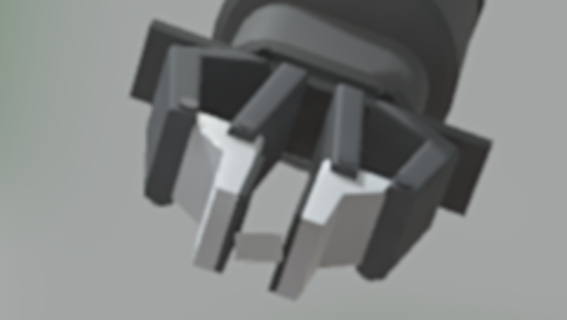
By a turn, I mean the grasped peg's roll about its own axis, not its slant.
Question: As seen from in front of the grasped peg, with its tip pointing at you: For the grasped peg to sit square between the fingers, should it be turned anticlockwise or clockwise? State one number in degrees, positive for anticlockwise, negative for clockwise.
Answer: -19
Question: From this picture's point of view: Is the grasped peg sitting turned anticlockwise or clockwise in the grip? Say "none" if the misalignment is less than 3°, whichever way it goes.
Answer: anticlockwise
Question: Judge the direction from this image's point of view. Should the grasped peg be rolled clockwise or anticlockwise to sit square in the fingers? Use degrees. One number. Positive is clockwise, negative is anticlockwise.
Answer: 19
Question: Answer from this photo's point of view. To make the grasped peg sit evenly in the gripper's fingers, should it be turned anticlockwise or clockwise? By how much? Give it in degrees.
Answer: clockwise, 19°
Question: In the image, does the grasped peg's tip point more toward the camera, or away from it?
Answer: toward
